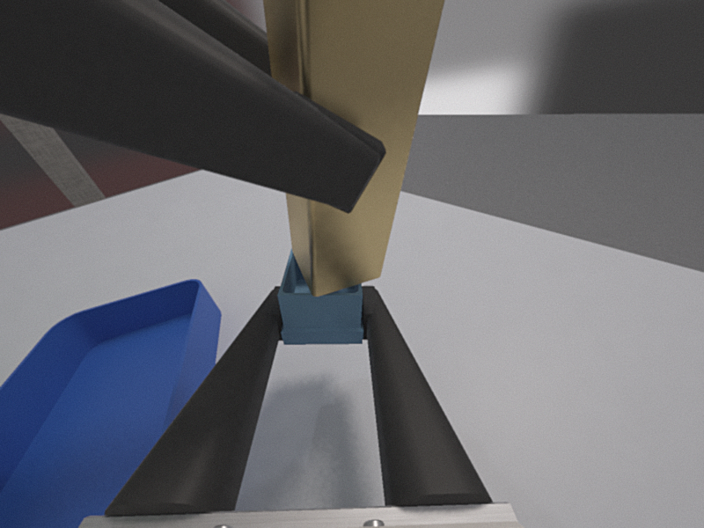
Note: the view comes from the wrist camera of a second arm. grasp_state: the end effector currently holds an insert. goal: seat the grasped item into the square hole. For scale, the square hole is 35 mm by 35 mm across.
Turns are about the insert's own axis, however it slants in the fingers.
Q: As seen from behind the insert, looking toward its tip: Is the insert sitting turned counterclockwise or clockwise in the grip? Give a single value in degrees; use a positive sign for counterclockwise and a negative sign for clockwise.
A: 22

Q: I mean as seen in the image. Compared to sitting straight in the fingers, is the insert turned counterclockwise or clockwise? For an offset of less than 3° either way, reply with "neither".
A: Counterclockwise

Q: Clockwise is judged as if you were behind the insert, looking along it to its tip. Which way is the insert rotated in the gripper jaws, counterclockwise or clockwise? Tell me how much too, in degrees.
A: 22° counterclockwise

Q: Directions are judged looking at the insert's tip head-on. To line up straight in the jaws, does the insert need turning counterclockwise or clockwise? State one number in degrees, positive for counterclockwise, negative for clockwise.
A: 22
